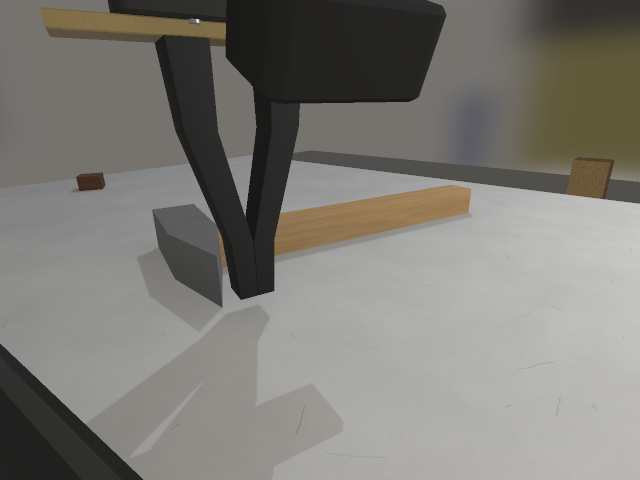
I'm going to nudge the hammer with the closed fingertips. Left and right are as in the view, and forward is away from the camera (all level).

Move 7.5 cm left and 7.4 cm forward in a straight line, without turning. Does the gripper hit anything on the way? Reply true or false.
true
